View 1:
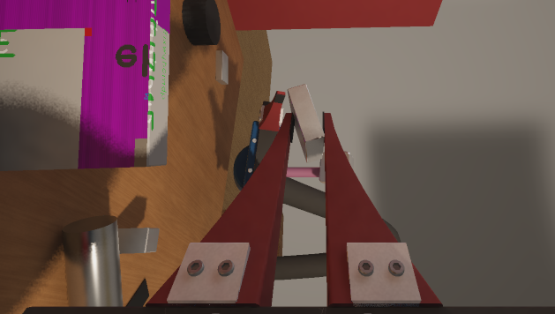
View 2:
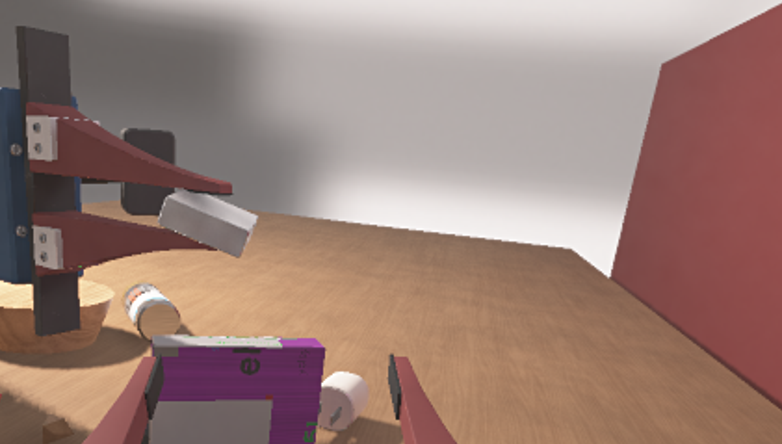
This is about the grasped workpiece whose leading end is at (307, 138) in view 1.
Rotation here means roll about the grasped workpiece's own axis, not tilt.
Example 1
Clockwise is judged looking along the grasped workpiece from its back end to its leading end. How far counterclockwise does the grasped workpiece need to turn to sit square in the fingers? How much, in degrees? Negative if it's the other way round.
-19.0

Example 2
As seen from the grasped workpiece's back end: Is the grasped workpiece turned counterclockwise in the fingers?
yes
